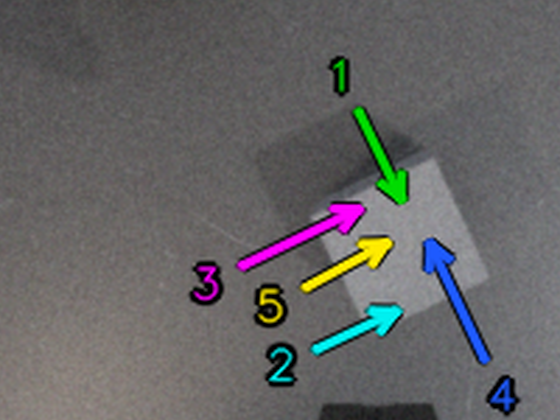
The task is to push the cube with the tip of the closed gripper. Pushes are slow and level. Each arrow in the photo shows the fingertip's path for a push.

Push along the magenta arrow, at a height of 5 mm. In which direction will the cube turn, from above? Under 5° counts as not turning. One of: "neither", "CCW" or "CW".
CW
